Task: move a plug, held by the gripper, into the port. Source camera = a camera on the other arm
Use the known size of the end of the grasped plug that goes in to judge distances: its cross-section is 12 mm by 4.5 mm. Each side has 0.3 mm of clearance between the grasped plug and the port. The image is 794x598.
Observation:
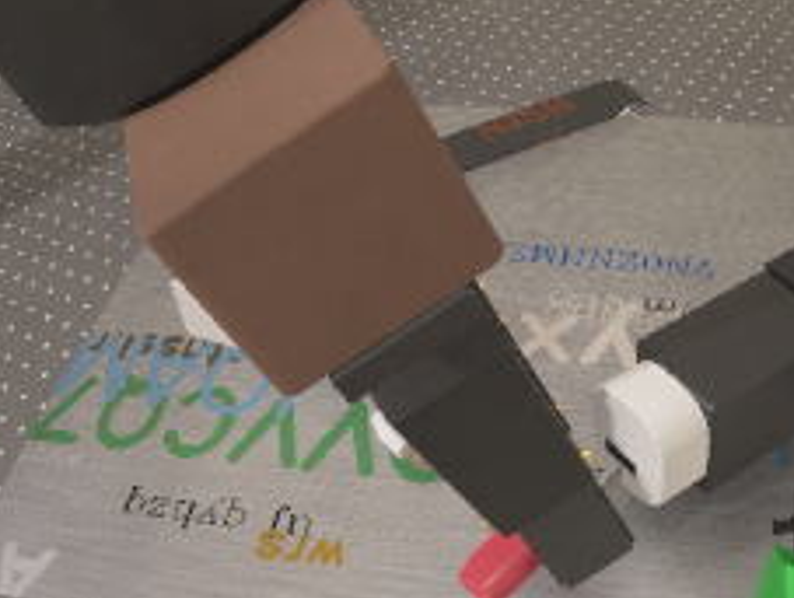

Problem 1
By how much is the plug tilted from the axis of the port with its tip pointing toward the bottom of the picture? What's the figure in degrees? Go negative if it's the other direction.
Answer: -12

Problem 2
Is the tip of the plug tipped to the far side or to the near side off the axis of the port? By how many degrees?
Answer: far side, 8°

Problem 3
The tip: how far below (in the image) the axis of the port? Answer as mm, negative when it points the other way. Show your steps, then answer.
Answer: Tip at (605, 459), port at (620, 456)
Gap along the axis ≈ 5.2 mm
Pushed straight in, it lands at (620, 449)
Its miss has a component of 6.0 px toward the top of the picture
Scale that way ≈ 3.66 px/mm
Offset = 6.0 / 3.66 = 1.6 mm
Final answer: -1.6

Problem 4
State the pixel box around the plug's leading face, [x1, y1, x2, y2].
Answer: [586, 444, 623, 473]

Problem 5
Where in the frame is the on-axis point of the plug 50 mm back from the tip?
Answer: (483, 583)

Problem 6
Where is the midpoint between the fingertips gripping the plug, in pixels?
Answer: (566, 510)

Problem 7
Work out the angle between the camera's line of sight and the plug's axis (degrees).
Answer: 60°

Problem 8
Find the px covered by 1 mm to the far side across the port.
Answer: 1.4

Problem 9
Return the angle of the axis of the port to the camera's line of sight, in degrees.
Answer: 67°
